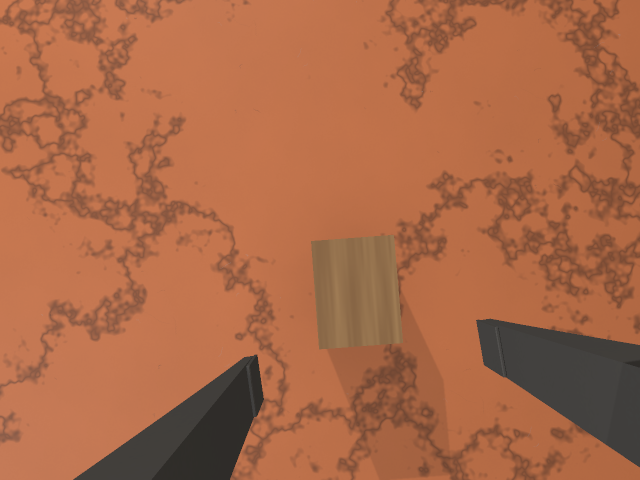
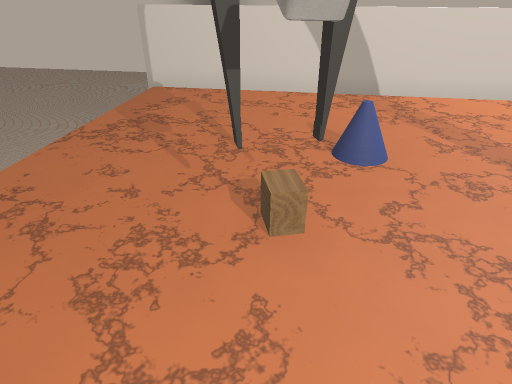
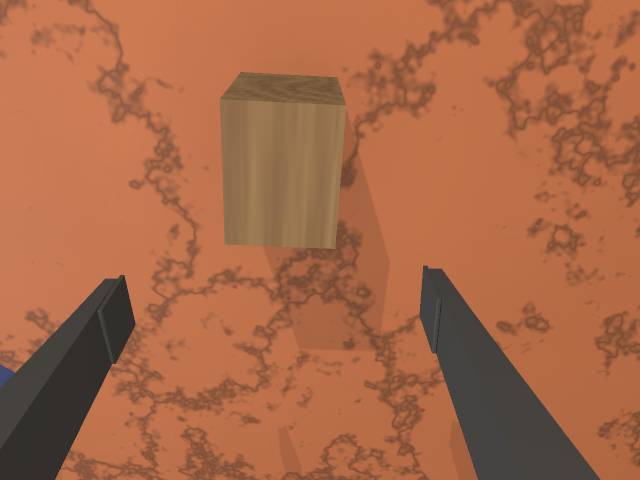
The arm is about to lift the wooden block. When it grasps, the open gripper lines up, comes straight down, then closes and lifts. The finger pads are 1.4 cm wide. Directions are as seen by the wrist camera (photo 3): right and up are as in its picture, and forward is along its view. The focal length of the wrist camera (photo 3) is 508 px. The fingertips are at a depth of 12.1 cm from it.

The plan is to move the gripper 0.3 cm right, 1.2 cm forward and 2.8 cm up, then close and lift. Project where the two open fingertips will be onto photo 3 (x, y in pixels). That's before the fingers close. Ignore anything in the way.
(160, 187) and (424, 180)

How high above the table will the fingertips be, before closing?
4.8 cm

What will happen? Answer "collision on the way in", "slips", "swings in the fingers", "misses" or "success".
misses

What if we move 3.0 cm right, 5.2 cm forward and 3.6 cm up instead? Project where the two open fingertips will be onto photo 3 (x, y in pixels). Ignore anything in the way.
(275, 176) and (478, 170)

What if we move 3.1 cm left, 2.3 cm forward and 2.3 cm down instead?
(52, 372) and (296, 364)

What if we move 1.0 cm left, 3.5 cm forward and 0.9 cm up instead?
(140, 255) and (365, 248)

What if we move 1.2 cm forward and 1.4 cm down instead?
(147, 348) and (412, 339)

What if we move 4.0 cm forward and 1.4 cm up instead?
(177, 239) and (395, 233)

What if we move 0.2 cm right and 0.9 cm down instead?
(140, 337) and (431, 327)
